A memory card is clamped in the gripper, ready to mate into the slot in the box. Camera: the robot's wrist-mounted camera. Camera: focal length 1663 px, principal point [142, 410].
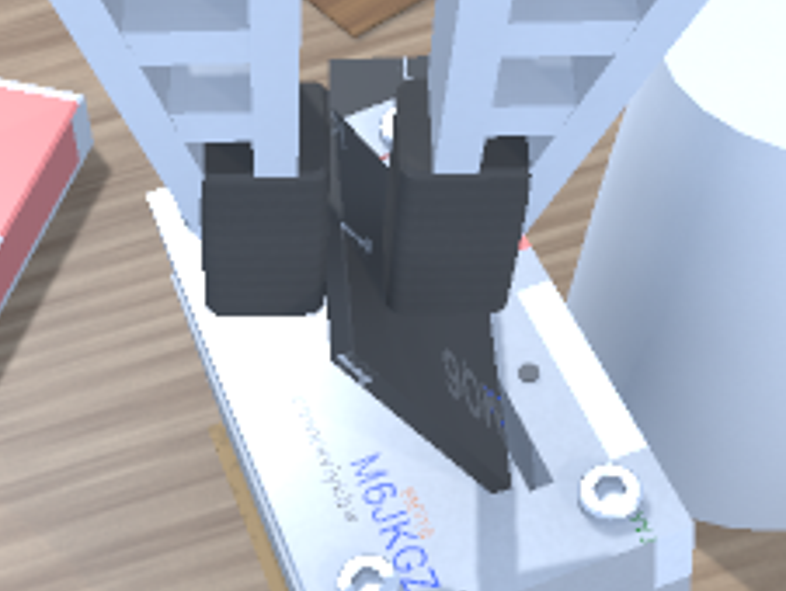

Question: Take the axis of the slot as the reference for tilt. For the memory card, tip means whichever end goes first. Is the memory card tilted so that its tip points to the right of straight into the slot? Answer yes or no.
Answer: yes
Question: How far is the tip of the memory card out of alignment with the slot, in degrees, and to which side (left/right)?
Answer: 20 degrees, right
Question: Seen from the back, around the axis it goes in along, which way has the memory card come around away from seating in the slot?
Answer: Clockwise
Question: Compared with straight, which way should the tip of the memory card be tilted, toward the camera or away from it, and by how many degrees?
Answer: Toward the camera, 7°
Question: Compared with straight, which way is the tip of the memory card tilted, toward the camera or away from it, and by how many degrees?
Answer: Away from the camera, 7°
